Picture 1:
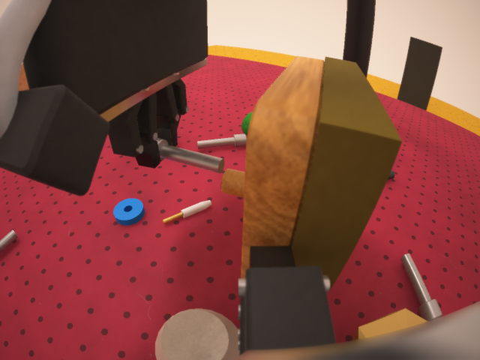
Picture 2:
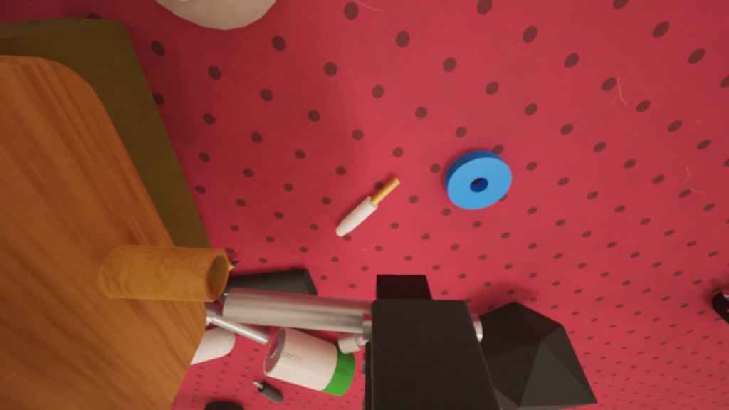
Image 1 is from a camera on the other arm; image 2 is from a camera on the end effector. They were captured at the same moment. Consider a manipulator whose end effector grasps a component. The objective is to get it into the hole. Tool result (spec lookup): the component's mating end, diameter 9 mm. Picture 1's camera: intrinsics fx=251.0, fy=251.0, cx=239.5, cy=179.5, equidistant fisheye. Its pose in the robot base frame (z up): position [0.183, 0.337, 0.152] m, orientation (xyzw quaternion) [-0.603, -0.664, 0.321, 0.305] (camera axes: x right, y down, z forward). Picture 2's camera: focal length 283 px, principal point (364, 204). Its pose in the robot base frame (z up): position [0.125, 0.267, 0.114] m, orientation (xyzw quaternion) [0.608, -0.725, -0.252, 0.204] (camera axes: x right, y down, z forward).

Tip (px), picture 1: (221, 166)
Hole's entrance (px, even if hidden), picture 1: (225, 180)
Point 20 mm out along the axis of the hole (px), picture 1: (194, 173)
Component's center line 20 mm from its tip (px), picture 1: (192, 158)
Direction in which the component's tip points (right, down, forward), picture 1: [0.92, 0.25, -0.29]
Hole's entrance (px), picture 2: (217, 274)
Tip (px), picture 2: (230, 304)
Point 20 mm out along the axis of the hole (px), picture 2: (288, 277)
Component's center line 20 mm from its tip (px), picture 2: (301, 310)
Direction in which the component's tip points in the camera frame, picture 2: [-0.99, -0.11, -0.06]
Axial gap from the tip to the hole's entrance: 4 mm
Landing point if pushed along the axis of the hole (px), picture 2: (214, 303)
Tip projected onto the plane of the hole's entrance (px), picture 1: (228, 167)

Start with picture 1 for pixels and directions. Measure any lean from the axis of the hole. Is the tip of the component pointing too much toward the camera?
Yes

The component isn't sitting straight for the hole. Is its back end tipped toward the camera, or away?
Away

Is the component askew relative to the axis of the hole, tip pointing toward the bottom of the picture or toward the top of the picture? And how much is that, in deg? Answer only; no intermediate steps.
3° down

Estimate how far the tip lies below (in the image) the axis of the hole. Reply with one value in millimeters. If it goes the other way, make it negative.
-8
